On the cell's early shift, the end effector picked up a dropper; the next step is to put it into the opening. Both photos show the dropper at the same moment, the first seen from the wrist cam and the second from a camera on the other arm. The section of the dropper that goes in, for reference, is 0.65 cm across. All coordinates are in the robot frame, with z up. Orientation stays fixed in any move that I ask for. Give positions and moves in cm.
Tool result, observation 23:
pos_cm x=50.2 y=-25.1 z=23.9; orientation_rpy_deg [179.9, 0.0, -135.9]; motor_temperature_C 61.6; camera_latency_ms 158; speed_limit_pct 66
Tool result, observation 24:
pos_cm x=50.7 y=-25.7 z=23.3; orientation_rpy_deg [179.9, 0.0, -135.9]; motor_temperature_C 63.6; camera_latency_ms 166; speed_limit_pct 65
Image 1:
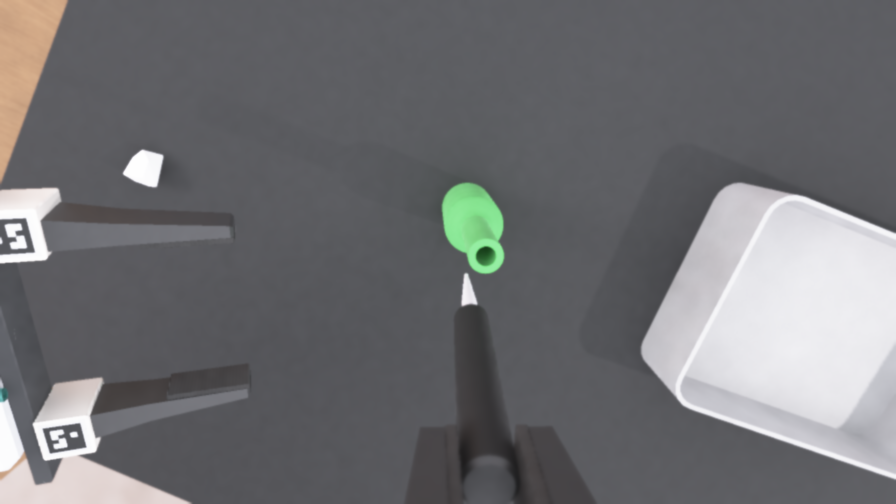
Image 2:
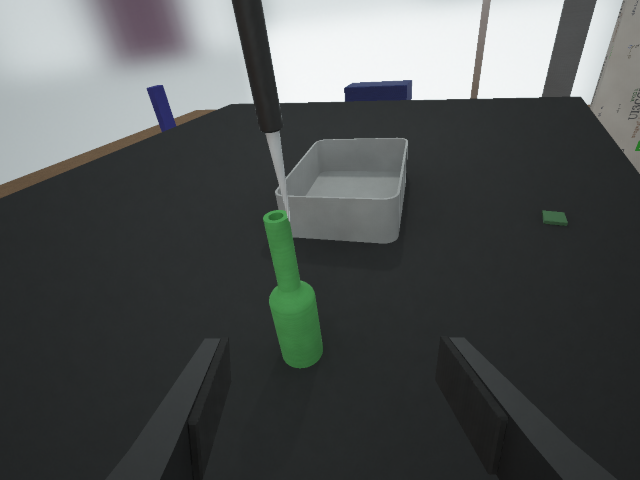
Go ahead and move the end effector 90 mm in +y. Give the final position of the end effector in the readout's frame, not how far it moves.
x=50.7 y=-16.7 z=23.3
